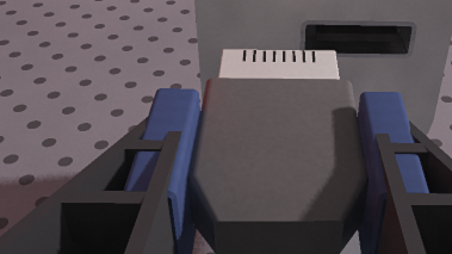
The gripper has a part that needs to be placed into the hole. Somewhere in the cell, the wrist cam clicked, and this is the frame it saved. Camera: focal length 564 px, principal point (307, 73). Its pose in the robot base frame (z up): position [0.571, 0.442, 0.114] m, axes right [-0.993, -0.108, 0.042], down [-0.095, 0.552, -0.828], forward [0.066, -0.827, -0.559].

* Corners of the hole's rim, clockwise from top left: (305, 24), (412, 26), (407, 54), (304, 52)
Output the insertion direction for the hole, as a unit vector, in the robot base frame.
[0.15, -0.99, 0.00]
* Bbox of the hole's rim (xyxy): [304, 24, 412, 54]
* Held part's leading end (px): (279, 62)
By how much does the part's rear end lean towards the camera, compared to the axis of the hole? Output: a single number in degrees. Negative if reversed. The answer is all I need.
-1
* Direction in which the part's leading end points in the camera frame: [-0.04, -0.58, 0.82]
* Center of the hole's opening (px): (357, 39)
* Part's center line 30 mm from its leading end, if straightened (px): (278, 183)
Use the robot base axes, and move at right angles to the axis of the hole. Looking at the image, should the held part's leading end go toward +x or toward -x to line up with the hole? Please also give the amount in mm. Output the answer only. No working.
-x, 15 mm
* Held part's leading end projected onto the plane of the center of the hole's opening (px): (279, 36)
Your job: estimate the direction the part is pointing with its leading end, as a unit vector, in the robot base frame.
[0.15, -0.99, 0.02]
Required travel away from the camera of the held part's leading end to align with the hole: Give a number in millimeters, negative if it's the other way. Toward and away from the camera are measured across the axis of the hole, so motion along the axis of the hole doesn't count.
3
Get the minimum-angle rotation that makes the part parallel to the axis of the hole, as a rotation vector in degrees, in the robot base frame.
[1, 0, 0]
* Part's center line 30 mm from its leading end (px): (278, 187)
